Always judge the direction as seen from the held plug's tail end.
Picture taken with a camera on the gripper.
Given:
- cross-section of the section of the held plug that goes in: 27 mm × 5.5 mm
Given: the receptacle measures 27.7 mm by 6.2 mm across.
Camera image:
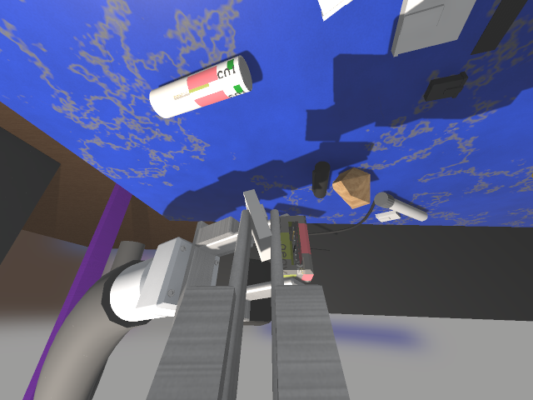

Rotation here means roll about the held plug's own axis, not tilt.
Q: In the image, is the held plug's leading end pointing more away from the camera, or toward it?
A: away
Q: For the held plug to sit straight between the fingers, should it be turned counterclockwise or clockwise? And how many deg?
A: clockwise, 19°
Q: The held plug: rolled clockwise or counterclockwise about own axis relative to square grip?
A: counterclockwise
